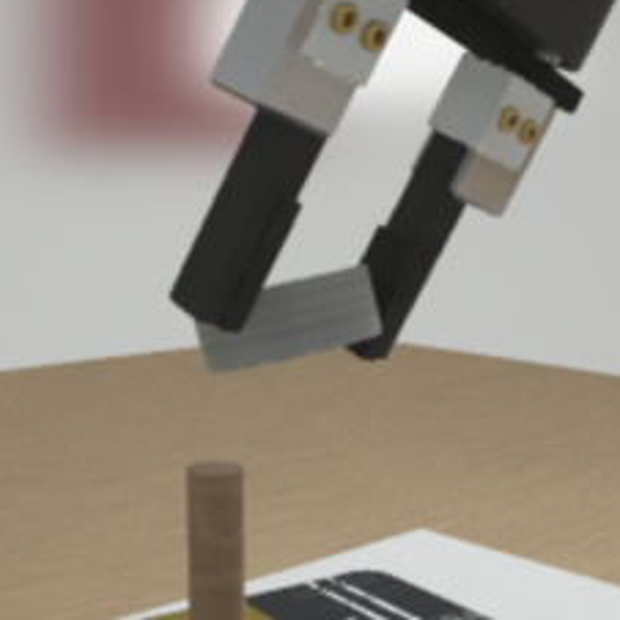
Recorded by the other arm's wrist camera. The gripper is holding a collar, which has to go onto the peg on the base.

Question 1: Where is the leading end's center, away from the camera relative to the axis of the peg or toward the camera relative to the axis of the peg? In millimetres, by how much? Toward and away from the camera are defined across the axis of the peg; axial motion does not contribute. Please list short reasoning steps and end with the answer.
Leading end at [293, 351], peg at [215, 468]
Gap along the axis ≈ 17.5 mm
Pushed straight on, it lands at [292, 441]
Its miss has a component of 26.6 px away from the camera
Scale that way ≈ 1.28 px/mm
Offset = 26.6 / 1.28 = 20.8 mm
=> 20.8 mm away
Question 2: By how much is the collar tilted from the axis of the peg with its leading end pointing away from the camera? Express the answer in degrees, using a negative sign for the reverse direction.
-4
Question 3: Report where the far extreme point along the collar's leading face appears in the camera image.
[292, 345]
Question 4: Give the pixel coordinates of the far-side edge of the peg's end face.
[216, 461]
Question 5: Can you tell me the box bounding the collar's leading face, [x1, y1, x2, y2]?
[206, 331, 381, 373]
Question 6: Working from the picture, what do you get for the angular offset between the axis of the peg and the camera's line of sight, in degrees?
76
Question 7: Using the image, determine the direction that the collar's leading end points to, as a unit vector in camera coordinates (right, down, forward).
[0.23, 0.96, 0.16]
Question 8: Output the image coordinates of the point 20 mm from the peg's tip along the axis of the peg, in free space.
[214, 354]
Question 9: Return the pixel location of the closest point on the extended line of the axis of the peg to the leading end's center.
[214, 368]
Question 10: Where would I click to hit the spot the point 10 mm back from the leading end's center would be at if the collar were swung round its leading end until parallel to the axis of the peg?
[294, 298]
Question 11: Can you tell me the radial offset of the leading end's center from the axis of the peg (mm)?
25.2
